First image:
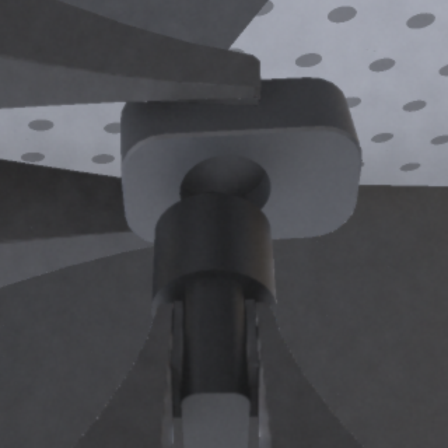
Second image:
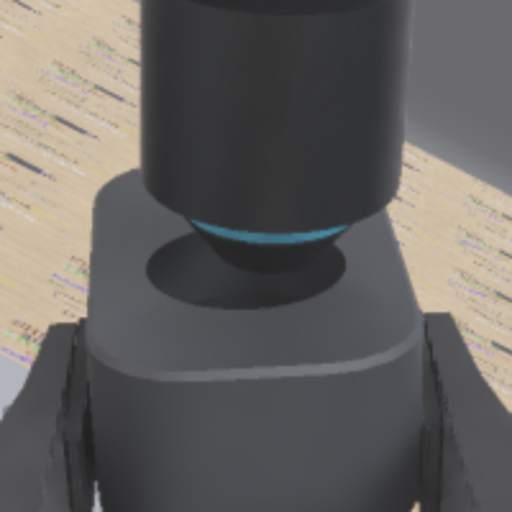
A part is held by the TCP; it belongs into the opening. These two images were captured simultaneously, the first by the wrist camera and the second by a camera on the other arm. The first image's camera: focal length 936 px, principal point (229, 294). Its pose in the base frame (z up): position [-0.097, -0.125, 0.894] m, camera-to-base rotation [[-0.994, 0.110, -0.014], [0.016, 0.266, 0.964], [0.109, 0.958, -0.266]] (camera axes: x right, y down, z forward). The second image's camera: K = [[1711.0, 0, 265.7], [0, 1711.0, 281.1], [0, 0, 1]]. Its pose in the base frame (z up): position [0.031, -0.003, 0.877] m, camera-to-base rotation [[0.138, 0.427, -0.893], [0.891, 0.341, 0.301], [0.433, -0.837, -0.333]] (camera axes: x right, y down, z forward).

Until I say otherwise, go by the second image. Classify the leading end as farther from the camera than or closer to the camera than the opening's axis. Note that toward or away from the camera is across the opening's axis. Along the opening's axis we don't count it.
closer

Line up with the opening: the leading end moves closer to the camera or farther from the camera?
farther

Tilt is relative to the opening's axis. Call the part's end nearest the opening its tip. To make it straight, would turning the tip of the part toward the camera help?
Yes

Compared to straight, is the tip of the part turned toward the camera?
No

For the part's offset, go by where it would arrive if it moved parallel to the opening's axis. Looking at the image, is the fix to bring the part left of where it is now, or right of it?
The fix is to bring it left.

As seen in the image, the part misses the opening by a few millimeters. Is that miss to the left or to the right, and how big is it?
To the right, 1.9 mm
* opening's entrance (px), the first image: (225, 191)
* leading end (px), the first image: (212, 208)
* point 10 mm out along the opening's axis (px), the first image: (230, 227)
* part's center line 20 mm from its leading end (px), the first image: (213, 290)
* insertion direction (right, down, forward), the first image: [-0.09, -0.73, 0.68]
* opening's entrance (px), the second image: (246, 264)
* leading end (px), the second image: (267, 248)
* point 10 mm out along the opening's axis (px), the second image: (242, 156)
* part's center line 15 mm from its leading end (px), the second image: (274, 82)
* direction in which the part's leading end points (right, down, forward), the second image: [-0.03, 0.87, 0.49]
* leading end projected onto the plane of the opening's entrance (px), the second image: (268, 276)
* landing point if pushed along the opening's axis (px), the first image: (211, 199)

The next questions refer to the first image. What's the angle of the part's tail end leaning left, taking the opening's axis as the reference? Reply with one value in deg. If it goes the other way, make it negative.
4

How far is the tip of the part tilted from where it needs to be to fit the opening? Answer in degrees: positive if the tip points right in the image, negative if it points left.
+4°
